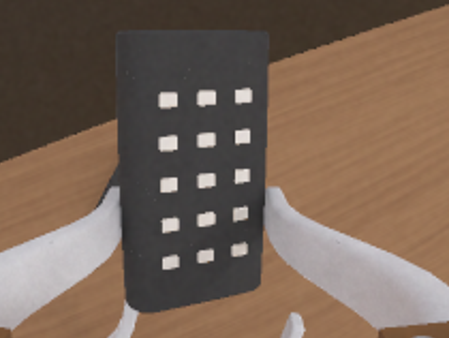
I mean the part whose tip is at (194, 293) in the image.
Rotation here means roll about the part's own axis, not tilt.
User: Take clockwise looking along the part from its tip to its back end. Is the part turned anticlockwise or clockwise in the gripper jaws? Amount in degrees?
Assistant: clockwise, 24°
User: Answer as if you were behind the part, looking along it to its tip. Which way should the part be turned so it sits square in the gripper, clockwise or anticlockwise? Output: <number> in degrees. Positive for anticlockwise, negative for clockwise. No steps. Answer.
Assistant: -24
